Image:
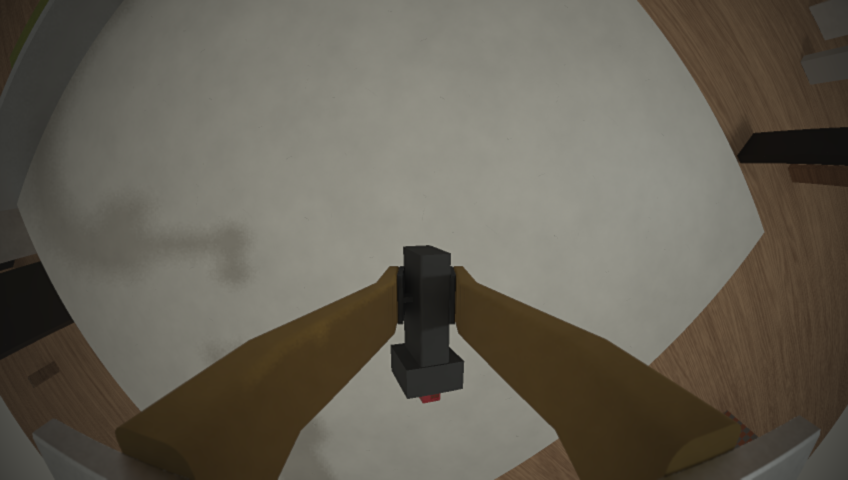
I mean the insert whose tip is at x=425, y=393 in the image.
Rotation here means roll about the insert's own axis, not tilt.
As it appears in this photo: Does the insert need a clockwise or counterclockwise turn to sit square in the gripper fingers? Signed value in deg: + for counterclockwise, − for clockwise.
-19
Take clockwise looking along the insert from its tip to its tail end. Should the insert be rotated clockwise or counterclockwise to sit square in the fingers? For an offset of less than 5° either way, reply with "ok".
counterclockwise
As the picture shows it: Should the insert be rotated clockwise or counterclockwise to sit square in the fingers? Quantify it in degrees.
clockwise, 19°
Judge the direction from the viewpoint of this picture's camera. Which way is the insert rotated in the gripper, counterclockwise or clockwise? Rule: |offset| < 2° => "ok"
counterclockwise
